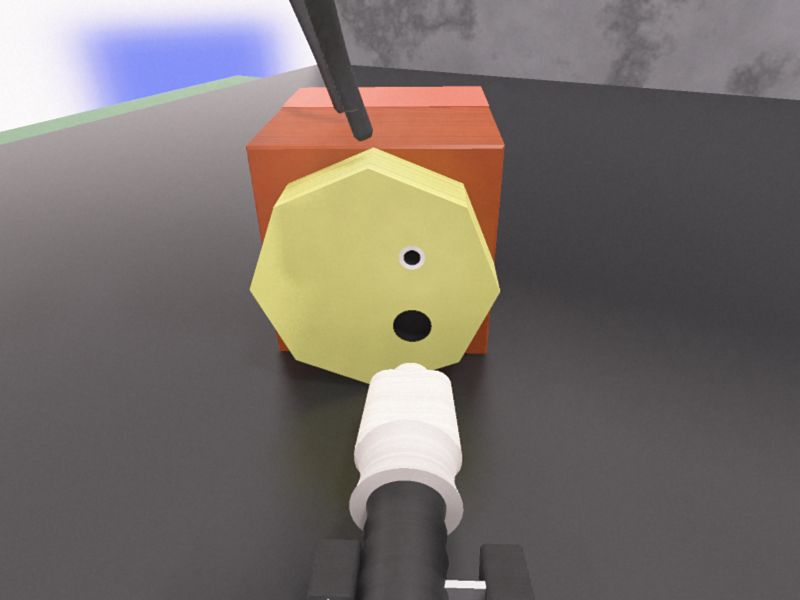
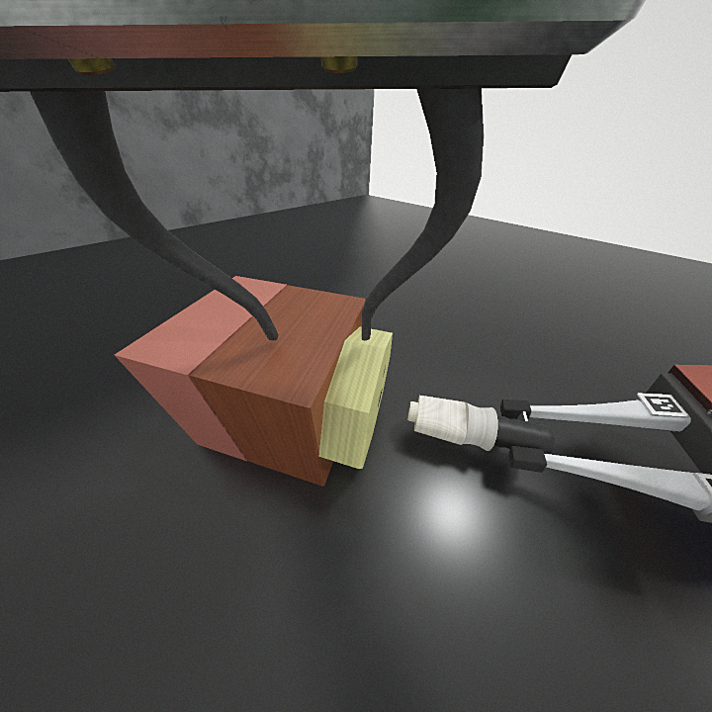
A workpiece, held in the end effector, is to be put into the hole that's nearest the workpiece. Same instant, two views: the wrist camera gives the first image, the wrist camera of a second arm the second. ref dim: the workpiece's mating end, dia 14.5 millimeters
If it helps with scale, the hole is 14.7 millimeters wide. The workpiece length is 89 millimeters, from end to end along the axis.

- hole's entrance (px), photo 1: x=412, y=326
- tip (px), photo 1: x=410, y=378
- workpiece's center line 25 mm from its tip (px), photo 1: x=409, y=428
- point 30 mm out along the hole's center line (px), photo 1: x=410, y=377
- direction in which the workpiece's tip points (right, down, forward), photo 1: [0.04, -0.49, 0.87]
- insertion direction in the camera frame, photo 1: [0.04, -0.53, 0.85]
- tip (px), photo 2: x=409, y=410
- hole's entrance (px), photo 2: x=379, y=398
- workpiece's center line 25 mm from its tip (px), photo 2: x=444, y=418
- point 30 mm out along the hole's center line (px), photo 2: x=420, y=408
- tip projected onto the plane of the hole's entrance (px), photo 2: x=379, y=403
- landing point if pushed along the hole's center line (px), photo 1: x=412, y=339

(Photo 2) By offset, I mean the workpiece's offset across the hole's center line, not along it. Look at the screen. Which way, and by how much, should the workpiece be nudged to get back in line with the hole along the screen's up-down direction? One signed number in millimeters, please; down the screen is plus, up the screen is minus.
-3.8 mm

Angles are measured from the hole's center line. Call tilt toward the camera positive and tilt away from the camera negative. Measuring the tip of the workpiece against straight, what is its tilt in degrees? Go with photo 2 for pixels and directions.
-2.1°

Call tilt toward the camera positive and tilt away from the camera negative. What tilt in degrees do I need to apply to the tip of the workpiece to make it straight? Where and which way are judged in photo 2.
+2.1°

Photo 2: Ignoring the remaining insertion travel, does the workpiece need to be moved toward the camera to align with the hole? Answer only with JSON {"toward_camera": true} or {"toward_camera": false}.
{"toward_camera": true}

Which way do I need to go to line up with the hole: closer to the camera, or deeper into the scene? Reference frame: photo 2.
Closer to the camera.

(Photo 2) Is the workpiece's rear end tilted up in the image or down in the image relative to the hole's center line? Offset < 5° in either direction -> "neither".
neither

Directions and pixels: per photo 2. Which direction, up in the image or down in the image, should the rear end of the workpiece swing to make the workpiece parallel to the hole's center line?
down

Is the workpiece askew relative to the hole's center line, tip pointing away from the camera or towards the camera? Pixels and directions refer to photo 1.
away

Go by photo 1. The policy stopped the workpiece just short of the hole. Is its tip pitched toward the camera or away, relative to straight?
Its tip is pitched away from the camera.
